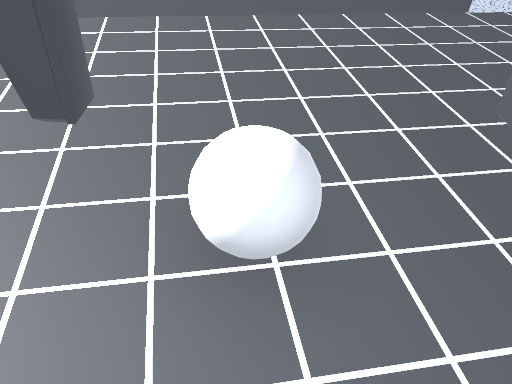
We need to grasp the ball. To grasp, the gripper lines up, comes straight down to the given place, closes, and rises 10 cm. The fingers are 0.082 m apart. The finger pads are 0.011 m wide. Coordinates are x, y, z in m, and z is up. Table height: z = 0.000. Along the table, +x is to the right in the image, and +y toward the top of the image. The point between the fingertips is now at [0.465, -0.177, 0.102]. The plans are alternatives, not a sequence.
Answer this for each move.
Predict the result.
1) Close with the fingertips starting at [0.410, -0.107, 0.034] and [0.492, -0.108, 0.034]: It's held firmly, and lifts cleanly.
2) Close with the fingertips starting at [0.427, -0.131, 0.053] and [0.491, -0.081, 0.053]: It slips out of the fingers as they lift.
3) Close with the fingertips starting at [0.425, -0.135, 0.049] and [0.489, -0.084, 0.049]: It slips out of the fingers as they lift.
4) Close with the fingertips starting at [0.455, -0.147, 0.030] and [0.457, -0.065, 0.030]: It's held firmly, and lifts cleanly.
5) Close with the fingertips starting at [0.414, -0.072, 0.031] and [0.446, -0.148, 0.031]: A finger catches its edge, and pushes it aside.
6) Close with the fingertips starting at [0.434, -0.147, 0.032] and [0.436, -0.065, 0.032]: It slips out as the fingers close.
